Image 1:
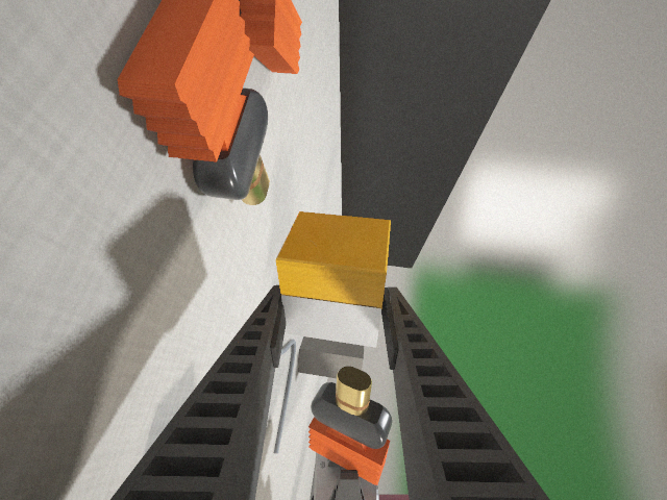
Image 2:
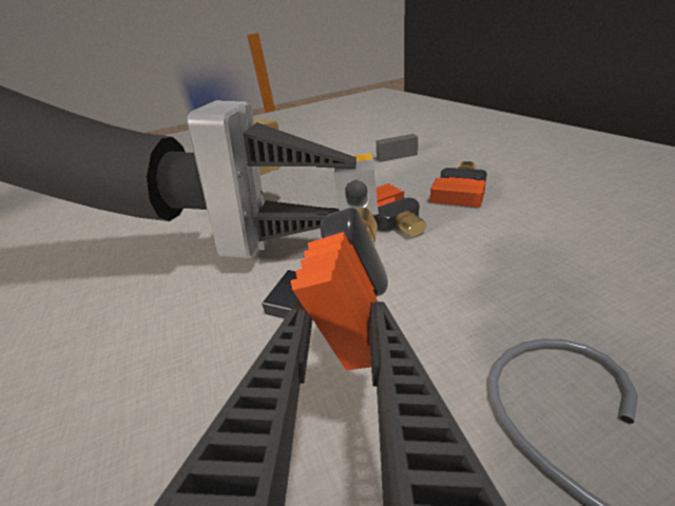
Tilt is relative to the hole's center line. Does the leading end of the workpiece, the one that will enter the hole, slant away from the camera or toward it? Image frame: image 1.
away
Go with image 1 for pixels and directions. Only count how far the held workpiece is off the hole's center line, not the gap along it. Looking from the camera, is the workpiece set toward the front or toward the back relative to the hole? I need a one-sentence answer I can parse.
It is set toward the back.
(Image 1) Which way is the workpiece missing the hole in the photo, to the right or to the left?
It's missing it to the right.
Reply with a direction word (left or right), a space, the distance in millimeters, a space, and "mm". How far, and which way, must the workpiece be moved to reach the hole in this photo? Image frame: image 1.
left 10.0 mm
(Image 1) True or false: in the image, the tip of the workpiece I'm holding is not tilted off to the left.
True
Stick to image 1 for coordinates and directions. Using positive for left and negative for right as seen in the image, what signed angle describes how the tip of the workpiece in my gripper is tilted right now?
-2°
